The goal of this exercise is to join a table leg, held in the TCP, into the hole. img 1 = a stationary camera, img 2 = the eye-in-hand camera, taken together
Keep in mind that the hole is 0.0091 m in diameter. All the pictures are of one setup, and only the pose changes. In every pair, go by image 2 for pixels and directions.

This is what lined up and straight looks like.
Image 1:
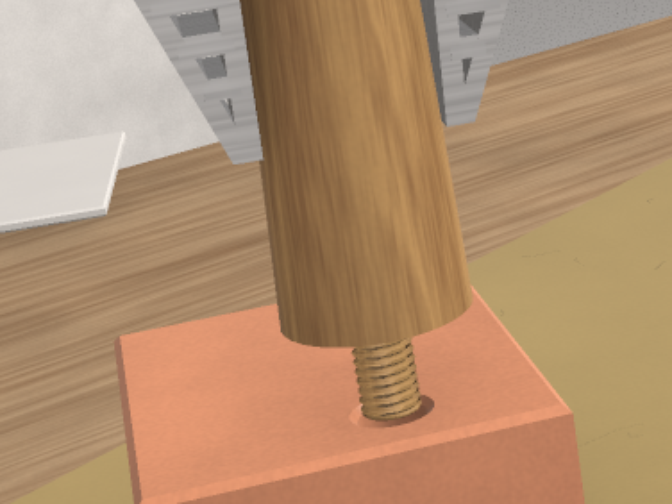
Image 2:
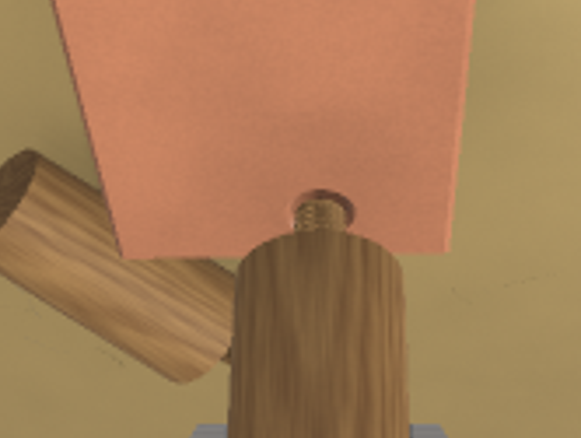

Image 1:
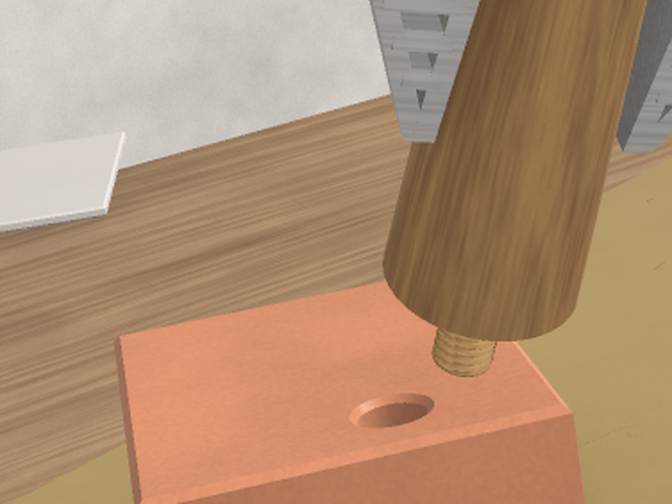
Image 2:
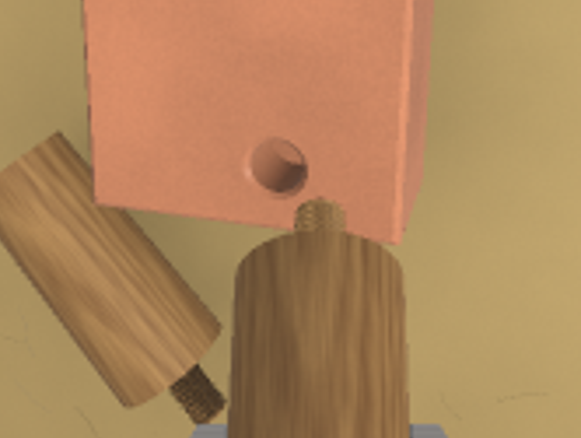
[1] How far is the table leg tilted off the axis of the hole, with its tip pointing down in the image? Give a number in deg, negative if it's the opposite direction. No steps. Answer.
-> -23.4
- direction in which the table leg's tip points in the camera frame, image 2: [-0.01, -0.66, 0.75]

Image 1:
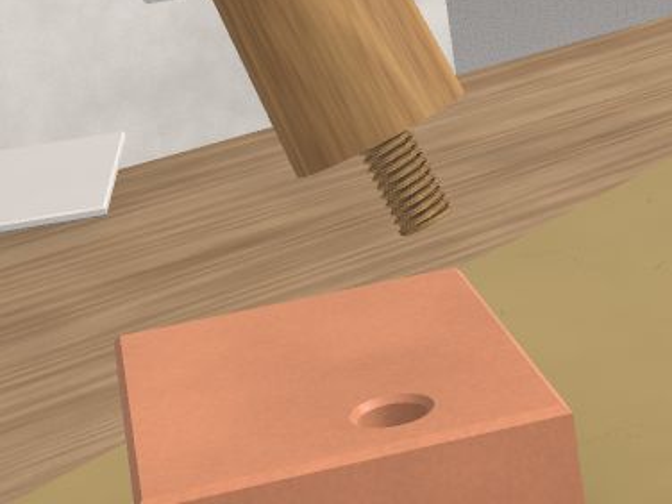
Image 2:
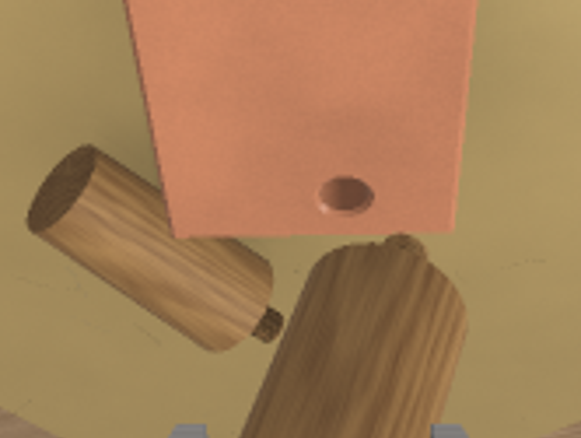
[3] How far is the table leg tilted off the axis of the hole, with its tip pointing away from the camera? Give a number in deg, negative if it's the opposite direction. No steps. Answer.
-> 11.5
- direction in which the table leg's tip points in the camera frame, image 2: [0.29, -0.48, 0.83]

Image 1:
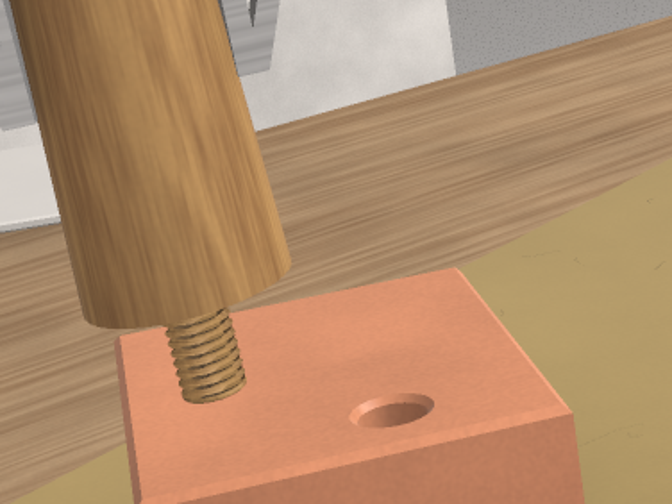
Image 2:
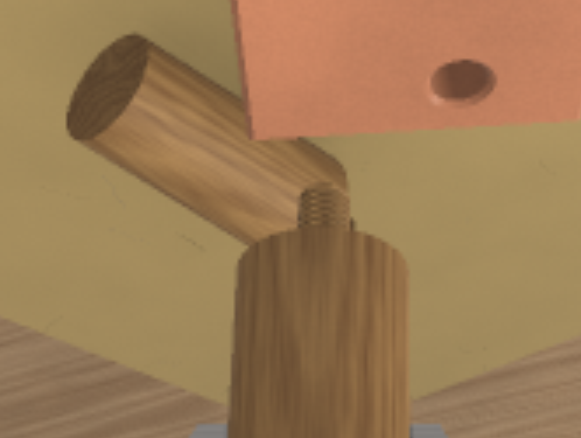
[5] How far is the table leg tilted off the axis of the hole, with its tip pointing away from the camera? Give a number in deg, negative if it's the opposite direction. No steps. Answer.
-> 0.7
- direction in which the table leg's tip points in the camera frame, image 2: [0.01, -0.74, 0.67]

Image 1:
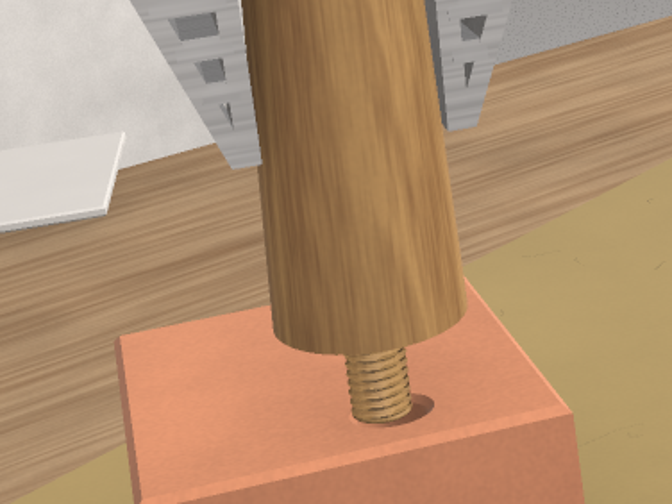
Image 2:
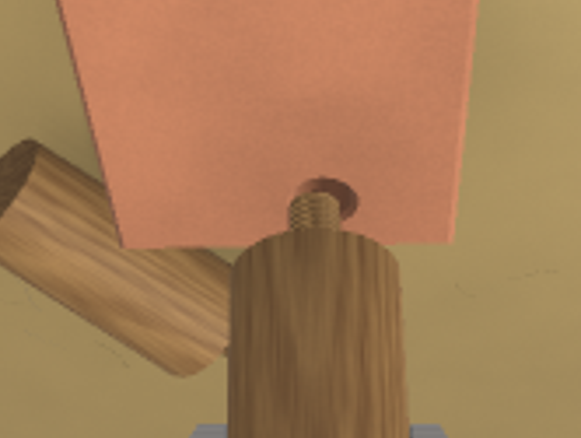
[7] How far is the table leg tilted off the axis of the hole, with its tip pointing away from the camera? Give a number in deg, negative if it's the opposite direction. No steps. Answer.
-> -3.3
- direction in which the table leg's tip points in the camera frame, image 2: [-0.03, -0.70, 0.72]
